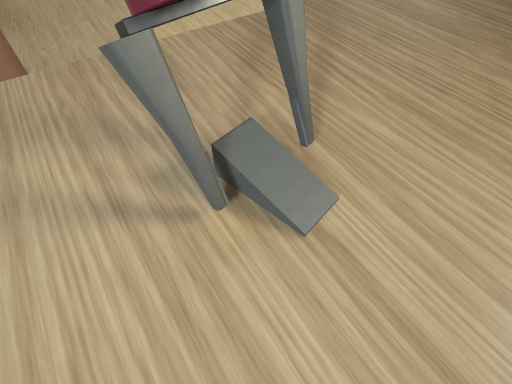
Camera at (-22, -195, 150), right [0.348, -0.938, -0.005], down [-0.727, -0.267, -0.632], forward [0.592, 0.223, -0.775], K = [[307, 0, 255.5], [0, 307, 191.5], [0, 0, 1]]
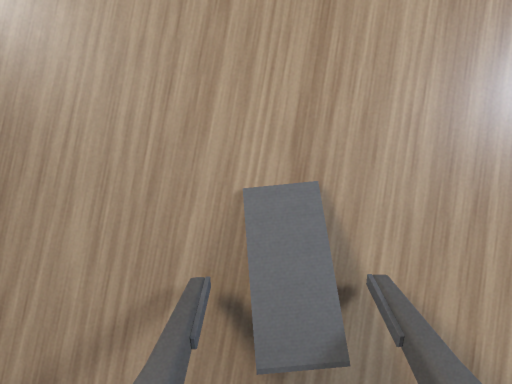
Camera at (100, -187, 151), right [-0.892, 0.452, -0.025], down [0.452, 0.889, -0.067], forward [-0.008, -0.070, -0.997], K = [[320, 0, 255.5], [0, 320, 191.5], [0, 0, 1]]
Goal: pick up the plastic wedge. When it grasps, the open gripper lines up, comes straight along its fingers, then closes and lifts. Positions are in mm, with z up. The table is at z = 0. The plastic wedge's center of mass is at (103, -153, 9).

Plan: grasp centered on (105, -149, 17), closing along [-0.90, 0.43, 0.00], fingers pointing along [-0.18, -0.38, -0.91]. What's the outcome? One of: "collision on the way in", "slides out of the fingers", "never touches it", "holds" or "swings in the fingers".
holds
